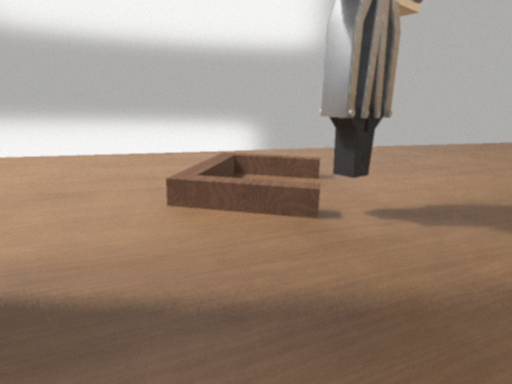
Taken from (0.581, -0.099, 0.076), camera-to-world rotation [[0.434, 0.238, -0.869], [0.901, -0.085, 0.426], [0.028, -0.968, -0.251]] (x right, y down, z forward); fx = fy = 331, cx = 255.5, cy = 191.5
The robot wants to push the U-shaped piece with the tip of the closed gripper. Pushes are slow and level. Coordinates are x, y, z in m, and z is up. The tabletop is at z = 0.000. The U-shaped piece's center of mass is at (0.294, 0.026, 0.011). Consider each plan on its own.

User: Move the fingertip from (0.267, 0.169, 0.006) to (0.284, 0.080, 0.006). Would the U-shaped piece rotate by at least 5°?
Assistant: No.

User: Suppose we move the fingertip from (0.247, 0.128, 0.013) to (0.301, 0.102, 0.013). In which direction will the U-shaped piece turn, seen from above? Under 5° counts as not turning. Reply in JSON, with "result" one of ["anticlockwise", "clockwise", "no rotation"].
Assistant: {"result": "clockwise"}

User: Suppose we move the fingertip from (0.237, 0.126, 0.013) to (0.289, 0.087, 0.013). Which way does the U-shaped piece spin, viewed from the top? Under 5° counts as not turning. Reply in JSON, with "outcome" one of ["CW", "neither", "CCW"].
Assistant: {"outcome": "CW"}

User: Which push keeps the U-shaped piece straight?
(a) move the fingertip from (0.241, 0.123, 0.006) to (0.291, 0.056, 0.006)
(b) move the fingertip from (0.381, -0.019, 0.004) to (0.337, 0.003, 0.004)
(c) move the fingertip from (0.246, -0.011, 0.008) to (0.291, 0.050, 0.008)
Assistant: (b)

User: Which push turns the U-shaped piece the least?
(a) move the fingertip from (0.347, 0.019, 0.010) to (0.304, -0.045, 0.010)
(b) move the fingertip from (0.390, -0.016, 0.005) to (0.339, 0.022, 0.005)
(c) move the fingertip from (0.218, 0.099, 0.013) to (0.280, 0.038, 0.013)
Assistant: (c)

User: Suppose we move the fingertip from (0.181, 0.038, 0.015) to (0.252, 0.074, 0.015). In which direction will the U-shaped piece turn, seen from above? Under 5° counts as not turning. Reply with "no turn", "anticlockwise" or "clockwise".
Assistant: clockwise
